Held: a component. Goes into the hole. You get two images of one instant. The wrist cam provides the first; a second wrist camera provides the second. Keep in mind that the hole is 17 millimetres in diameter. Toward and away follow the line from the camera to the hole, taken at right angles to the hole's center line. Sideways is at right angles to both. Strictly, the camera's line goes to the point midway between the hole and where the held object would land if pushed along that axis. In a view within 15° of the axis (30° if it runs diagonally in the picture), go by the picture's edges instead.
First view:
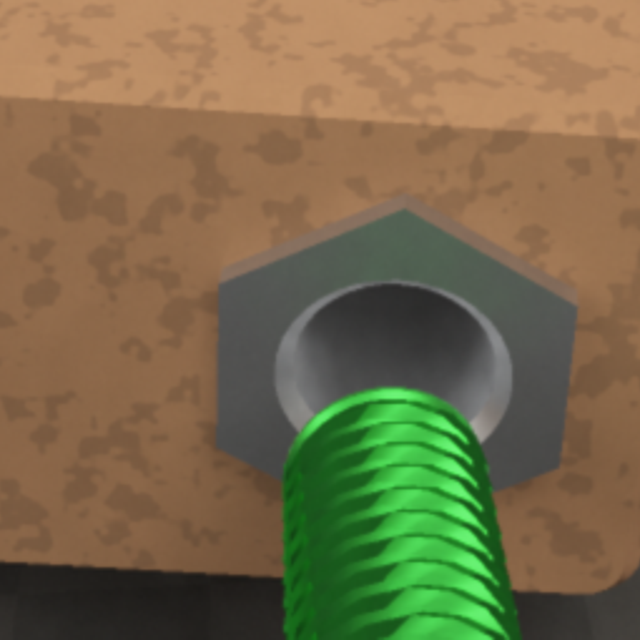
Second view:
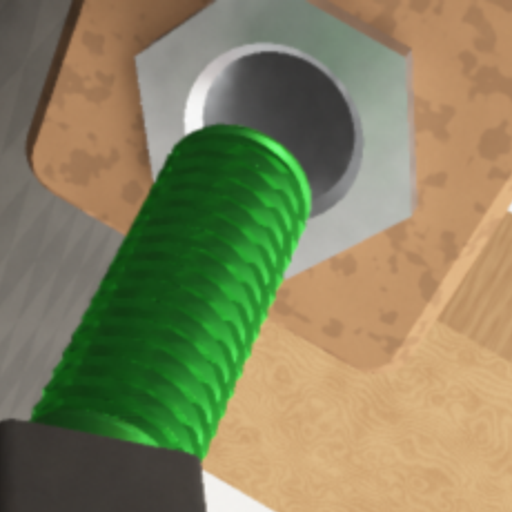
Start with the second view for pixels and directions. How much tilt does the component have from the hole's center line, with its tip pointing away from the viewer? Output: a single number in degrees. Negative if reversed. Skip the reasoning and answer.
-6.2
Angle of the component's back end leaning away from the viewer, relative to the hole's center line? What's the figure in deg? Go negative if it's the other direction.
6.2
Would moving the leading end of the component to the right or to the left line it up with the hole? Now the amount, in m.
Left, 0.0003 m
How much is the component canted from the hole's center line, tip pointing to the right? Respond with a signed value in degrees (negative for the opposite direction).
-7.6
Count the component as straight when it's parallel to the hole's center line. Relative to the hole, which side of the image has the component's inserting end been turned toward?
Left
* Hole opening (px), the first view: x=393, y=378
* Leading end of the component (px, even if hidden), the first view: x=383, y=470
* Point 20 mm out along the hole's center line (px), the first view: x=376, y=558
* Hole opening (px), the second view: x=272, y=136
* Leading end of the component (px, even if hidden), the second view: x=238, y=187
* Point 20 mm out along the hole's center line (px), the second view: x=203, y=228
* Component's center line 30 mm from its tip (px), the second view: x=139, y=392
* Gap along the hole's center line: 0.0112 m
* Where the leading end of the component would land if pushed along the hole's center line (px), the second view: x=275, y=137
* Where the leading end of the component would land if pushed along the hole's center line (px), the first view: x=393, y=375
